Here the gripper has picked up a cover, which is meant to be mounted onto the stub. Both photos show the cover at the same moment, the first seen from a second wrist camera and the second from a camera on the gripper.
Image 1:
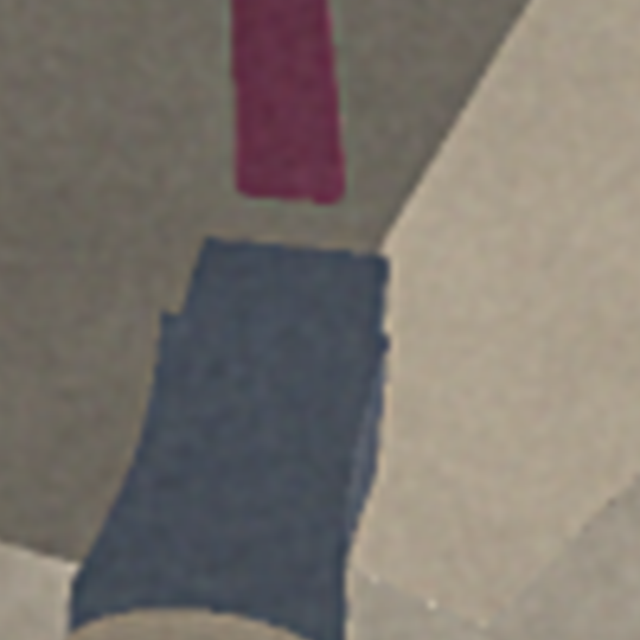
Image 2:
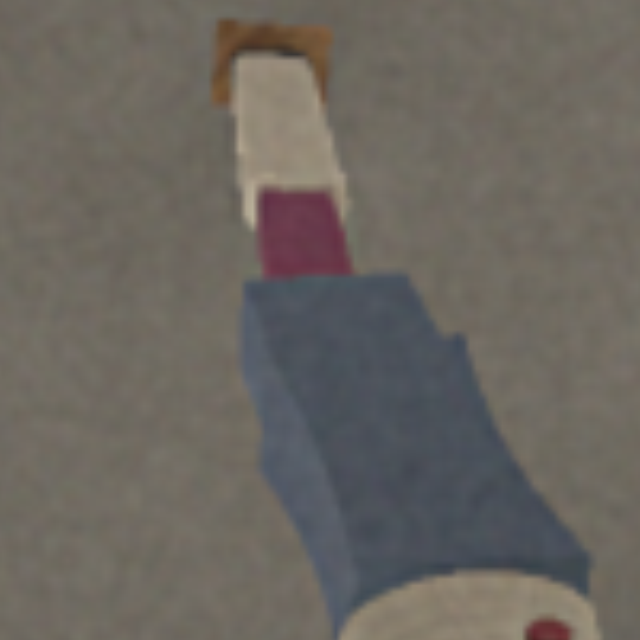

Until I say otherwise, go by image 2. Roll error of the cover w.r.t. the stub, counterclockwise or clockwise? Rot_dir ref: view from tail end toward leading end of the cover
counterclockwise
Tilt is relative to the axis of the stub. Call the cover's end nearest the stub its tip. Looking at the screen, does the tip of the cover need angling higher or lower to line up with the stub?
Lower
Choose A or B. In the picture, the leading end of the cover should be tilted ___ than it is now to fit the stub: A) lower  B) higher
A
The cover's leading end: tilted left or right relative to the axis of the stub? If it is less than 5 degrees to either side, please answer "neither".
left
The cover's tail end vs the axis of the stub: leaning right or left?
right
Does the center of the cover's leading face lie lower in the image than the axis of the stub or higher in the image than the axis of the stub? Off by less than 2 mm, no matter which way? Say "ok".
higher
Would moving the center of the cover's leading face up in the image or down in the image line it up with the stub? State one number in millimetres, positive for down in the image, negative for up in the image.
3.9
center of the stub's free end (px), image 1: (290, 182)
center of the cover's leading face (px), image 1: (293, 297)
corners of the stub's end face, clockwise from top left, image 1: (238, 159), (348, 169), (342, 205), (232, 195)
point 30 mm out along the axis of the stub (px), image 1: (301, 376)
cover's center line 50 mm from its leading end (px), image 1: (222, 596)
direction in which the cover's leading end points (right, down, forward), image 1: [0.13, -0.47, 0.87]
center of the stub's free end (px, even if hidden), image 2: (317, 327)
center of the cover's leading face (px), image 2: (323, 323)
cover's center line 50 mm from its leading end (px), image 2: (437, 567)
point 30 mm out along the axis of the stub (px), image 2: (332, 410)
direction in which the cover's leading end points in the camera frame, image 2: [-0.14, -0.48, 0.86]
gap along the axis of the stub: 13.0 mm
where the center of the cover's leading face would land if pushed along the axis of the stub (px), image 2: (317, 290)
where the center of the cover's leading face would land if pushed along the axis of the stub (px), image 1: (288, 218)
